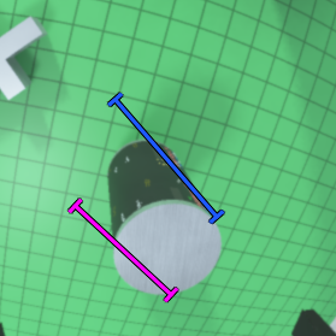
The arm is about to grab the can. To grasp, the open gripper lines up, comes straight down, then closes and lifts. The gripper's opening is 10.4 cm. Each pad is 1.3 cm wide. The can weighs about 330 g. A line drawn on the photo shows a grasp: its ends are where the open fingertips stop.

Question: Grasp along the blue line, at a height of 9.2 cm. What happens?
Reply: A finger catches its edge, and pushes it aside.
